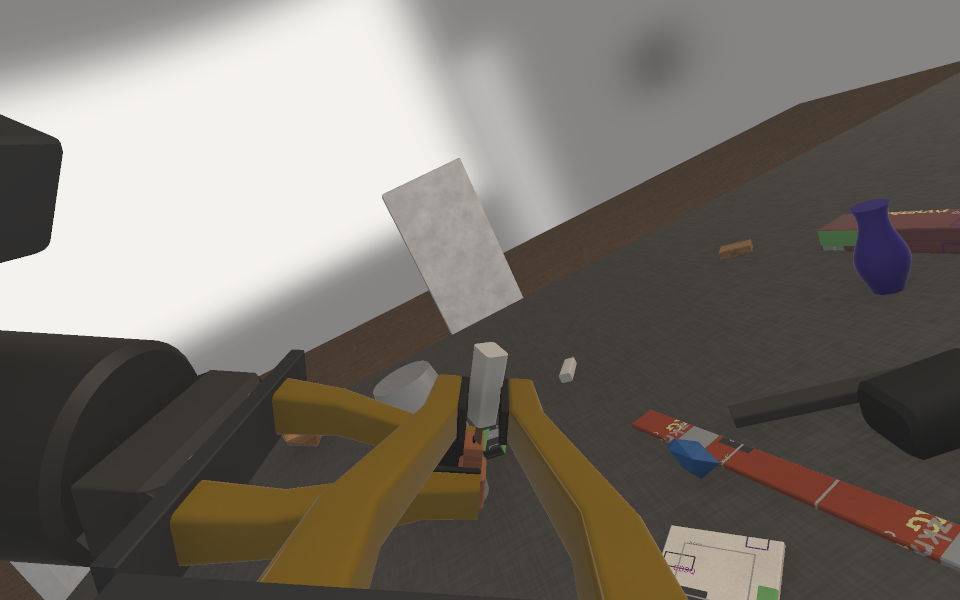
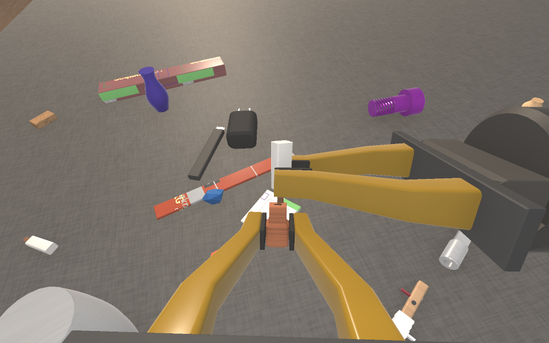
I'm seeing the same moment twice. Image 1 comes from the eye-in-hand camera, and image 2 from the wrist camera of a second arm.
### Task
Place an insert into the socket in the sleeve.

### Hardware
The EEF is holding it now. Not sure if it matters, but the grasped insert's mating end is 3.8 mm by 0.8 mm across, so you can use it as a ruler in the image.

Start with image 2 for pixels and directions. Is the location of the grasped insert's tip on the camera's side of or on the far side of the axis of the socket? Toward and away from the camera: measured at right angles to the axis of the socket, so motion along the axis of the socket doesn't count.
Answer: Far side
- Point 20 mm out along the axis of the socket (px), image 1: (478, 383)
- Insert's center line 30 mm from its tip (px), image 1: (490, 355)
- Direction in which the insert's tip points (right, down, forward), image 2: [-0.02, 0.96, 0.29]

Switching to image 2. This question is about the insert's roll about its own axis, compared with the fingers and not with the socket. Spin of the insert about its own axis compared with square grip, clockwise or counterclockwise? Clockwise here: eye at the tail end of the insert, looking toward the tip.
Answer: Counterclockwise
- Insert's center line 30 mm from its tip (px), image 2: (281, 145)
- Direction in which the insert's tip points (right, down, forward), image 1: [-0.12, 0.93, 0.35]
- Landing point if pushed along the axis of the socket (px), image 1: (477, 441)

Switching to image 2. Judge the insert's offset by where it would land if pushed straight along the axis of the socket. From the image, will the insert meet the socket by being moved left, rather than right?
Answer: Yes

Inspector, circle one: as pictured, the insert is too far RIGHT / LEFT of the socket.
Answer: Right
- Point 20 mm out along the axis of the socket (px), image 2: (278, 167)
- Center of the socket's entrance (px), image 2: (277, 204)
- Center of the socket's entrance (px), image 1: (474, 439)
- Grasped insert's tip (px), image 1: (477, 441)

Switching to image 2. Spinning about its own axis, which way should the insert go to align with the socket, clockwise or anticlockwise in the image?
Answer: It should go clockwise.

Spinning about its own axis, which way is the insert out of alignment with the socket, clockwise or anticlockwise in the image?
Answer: It's out anticlockwise.

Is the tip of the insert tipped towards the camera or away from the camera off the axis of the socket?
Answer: Towards
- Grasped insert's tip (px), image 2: (280, 203)
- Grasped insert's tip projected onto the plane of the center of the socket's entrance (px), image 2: (280, 203)
